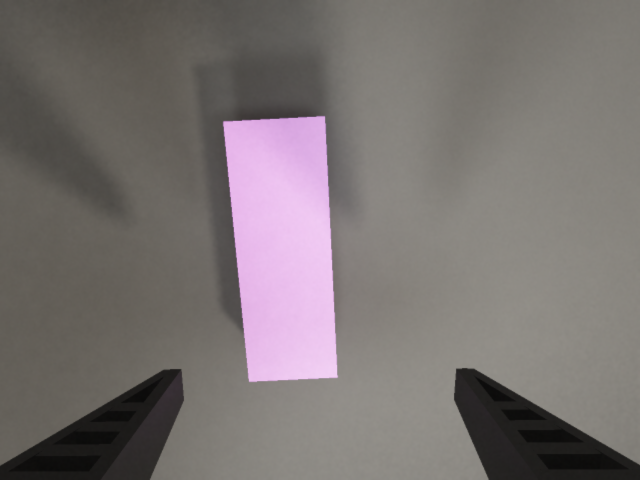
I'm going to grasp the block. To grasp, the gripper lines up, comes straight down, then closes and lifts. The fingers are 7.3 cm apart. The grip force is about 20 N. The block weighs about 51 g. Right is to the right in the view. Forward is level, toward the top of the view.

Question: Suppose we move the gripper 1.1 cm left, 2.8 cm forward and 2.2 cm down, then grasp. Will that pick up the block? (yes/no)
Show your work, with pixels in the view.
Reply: Open fingertips: [159, 260] and [401, 259]
Their height above the table: 2.8 cm
Way in: clear.
Between the pads: nothing. They close 0.5 cm short of it.
Answer: no

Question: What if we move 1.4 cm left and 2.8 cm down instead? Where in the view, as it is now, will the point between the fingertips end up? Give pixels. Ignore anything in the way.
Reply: [277, 338]

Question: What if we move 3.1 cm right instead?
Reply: [435, 384]
